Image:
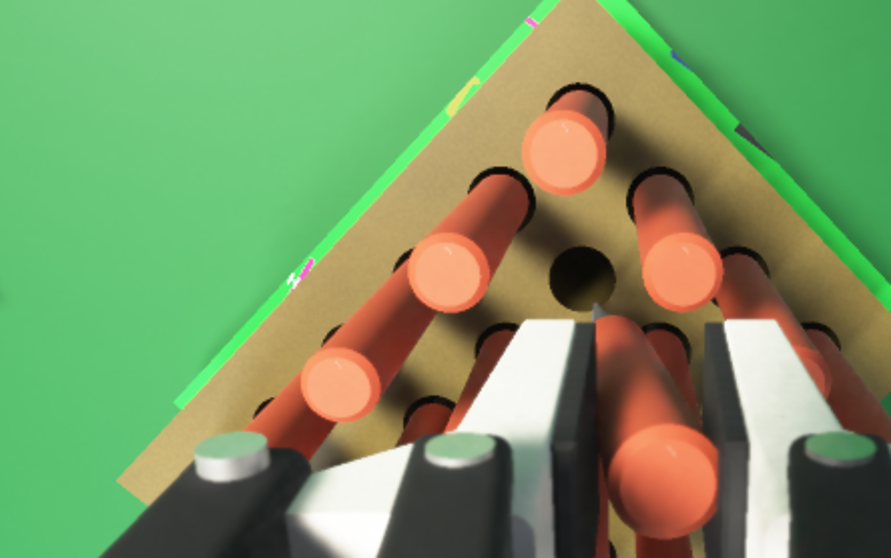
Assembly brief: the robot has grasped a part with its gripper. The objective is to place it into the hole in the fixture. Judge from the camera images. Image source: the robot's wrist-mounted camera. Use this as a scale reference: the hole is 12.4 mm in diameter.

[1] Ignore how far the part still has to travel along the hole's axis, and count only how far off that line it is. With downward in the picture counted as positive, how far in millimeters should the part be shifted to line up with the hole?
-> -5 mm
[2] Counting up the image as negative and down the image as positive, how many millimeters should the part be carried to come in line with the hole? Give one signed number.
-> -5 mm
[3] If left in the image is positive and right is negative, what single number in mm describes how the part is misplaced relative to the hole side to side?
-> -2 mm
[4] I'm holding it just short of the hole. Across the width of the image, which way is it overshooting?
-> To the right.
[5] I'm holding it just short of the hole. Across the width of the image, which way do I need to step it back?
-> To the left.
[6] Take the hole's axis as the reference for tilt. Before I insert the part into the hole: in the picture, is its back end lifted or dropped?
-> Lifted
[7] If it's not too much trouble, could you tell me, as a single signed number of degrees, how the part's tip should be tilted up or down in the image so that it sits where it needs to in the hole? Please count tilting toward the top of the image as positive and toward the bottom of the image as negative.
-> +6°
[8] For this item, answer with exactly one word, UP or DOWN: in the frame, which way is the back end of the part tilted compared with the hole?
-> UP
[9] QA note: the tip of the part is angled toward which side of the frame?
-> Left
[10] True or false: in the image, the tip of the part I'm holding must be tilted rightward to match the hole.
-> True
